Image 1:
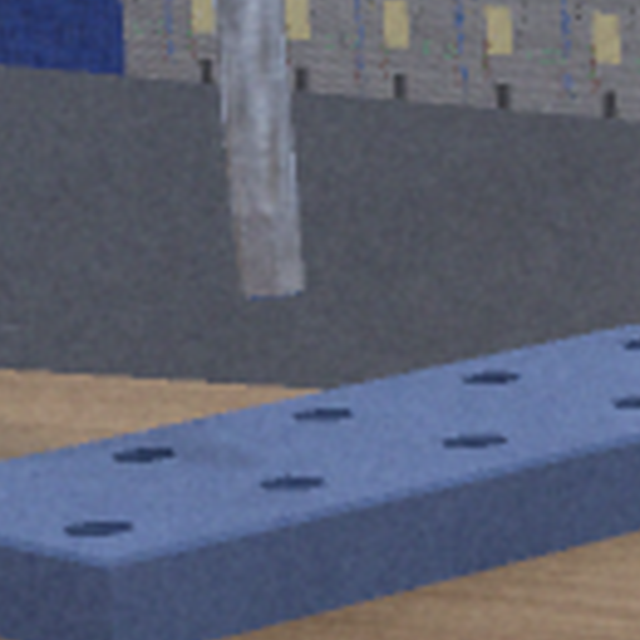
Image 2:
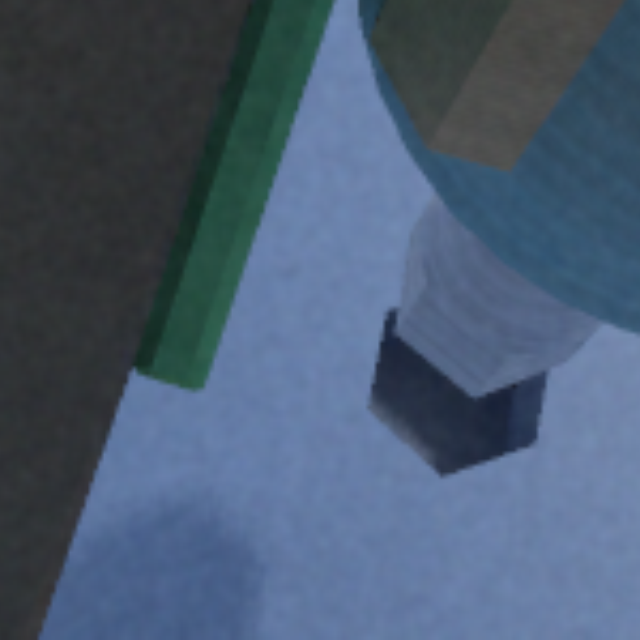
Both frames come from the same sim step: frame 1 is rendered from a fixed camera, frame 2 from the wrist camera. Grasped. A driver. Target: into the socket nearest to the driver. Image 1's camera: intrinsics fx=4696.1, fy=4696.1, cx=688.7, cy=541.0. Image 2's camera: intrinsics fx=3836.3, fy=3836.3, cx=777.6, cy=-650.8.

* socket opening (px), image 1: [293, 483]
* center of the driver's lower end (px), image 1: [272, 295]
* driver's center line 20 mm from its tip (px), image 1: [257, 126]
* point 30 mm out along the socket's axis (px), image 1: [278, 233]
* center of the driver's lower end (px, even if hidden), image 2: [487, 298]
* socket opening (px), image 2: [460, 377]
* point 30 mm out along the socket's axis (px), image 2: [596, 210]
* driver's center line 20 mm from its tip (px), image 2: [572, 184]
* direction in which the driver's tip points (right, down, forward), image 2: [-0.21, 0.42, 0.88]
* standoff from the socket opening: 22 mm
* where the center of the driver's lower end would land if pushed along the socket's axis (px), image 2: [398, 413]
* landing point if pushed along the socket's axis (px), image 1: [283, 478]
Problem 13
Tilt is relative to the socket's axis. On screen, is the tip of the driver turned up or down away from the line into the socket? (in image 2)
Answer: up
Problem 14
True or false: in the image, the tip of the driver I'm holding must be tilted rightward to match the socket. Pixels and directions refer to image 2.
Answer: False
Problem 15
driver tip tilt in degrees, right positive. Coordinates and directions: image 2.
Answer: 2
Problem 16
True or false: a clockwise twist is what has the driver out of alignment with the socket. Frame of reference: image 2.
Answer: False
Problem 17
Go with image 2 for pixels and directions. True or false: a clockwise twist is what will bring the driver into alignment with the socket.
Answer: True
